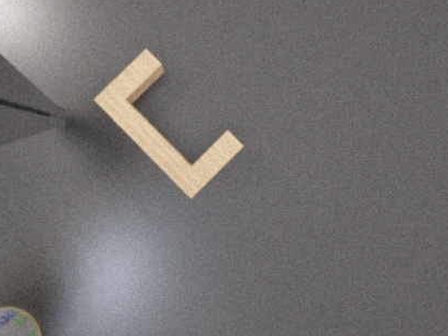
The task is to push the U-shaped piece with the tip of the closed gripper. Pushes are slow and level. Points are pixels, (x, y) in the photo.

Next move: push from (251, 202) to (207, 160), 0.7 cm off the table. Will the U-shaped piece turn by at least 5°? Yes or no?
No
